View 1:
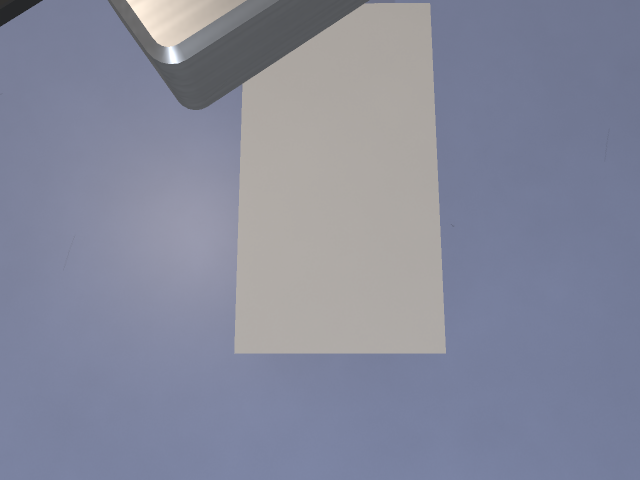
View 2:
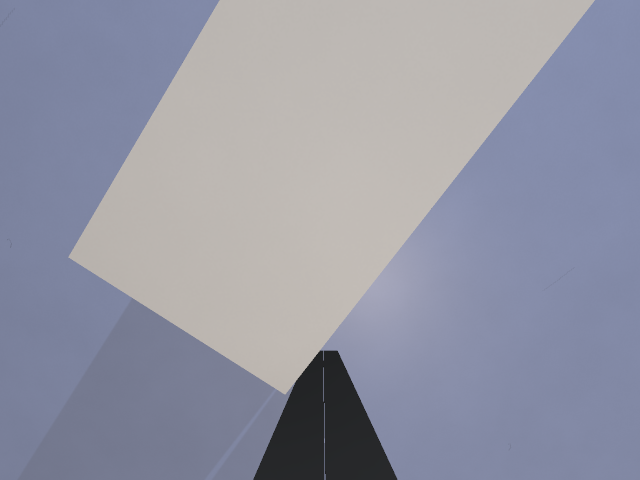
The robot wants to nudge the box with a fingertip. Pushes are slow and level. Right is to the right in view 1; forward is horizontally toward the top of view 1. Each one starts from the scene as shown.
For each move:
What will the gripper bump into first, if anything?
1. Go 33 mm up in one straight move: Nothing
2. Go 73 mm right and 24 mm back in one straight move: The box
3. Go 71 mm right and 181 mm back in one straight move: The box
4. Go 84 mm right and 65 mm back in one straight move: The box
